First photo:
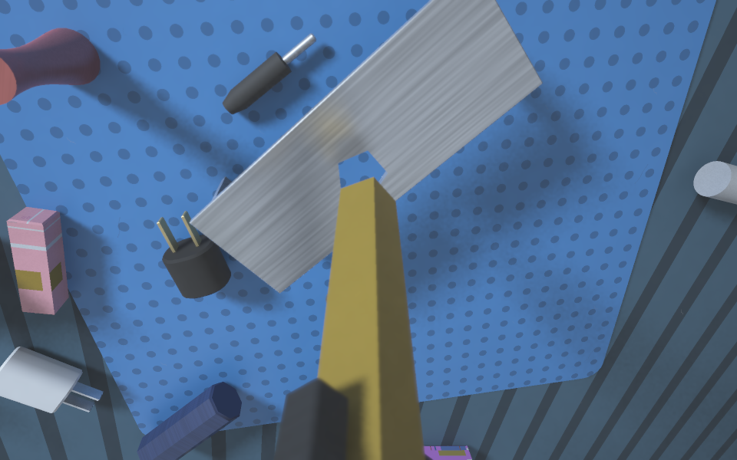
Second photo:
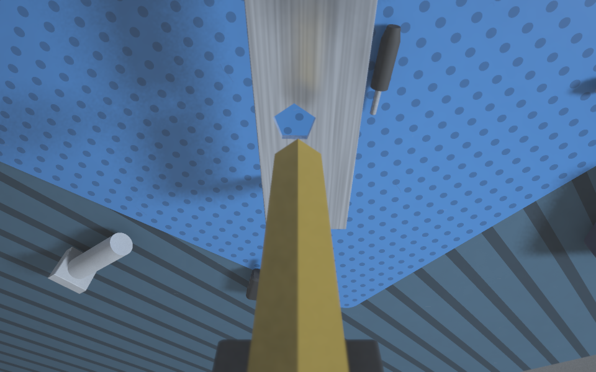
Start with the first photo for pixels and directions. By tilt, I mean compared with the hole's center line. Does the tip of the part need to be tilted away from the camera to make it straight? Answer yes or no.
yes

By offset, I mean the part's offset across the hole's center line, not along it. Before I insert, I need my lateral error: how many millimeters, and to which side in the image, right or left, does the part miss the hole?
0.9 mm, left

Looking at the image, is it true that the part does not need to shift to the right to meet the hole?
No

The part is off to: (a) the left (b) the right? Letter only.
a

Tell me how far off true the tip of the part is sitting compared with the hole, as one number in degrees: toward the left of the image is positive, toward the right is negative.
-8°

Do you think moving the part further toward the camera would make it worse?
Yes
